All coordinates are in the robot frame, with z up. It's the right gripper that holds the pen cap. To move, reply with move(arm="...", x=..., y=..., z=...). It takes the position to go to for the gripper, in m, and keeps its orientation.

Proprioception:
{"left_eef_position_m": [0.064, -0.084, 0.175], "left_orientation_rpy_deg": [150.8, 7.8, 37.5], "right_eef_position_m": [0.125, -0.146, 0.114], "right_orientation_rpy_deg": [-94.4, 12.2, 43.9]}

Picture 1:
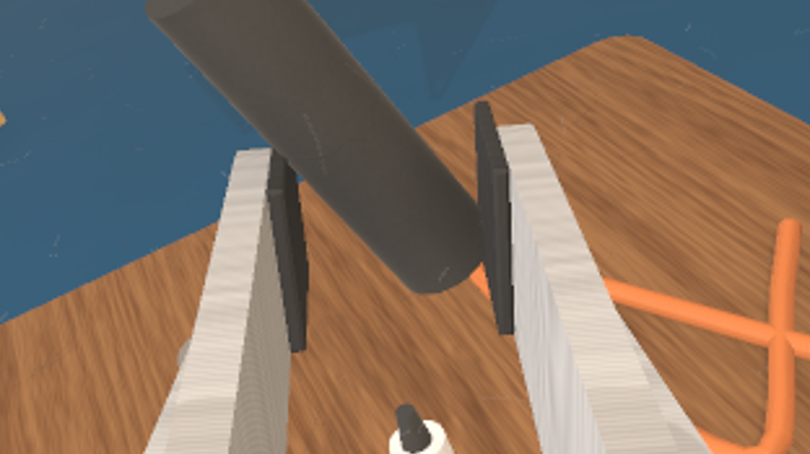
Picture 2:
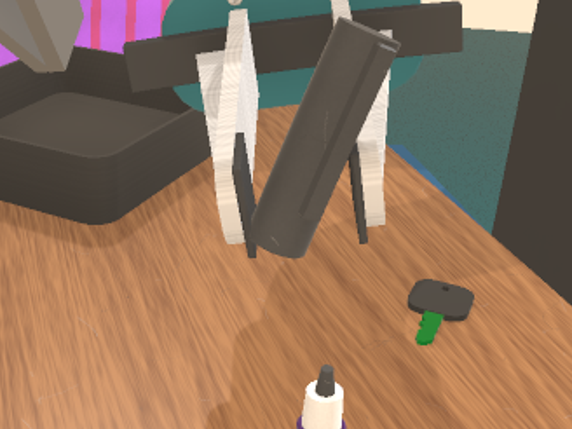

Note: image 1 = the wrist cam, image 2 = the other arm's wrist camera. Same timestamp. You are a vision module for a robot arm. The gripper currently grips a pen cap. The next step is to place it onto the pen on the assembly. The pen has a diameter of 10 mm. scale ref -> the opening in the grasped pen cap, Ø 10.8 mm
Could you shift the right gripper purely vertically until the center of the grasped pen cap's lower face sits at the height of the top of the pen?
move(arm="right", x=0.125, y=-0.146, z=0.084)
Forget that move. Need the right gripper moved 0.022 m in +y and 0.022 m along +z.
move(arm="right", x=0.125, y=-0.124, z=0.136)
